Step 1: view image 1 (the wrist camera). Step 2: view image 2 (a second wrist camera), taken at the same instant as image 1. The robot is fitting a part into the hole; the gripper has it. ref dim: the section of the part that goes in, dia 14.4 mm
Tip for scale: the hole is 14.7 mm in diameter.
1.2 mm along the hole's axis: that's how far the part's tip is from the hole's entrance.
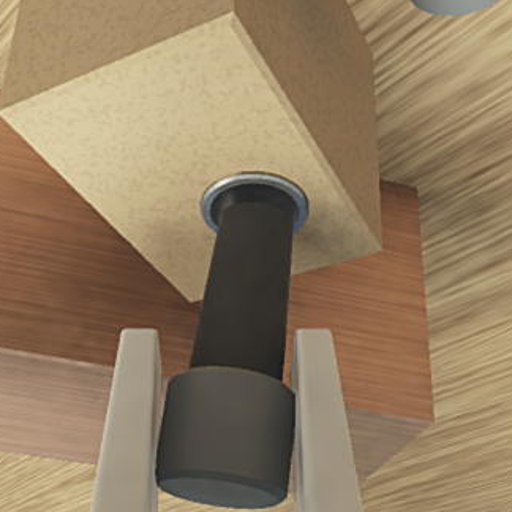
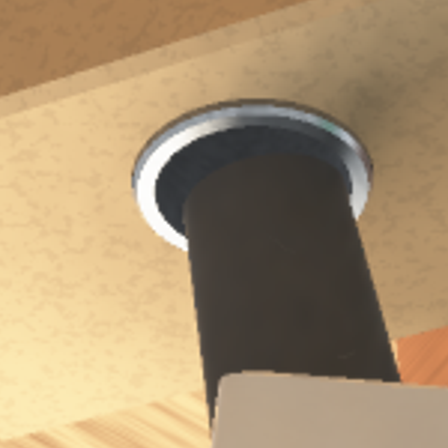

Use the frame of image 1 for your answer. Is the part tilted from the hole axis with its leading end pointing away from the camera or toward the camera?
toward
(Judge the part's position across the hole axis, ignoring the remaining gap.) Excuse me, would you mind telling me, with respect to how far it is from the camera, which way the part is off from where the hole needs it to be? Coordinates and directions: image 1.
Too far from the camera
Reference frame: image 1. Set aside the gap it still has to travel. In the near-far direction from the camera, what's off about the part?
It's too far from the camera.
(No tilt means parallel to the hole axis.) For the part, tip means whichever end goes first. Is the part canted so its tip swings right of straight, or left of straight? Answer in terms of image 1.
Right
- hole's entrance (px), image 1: (254, 213)
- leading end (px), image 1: (257, 221)
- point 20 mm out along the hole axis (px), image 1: (250, 317)
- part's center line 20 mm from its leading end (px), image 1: (241, 333)
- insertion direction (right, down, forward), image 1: [0.04, -0.89, 0.46]
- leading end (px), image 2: (264, 201)
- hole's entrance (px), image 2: (253, 192)
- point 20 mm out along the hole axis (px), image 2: (264, 420)
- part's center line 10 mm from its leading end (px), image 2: (288, 319)
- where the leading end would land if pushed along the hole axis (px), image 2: (263, 188)
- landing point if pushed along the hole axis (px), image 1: (257, 215)
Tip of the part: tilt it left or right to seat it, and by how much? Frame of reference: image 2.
Right by 7°
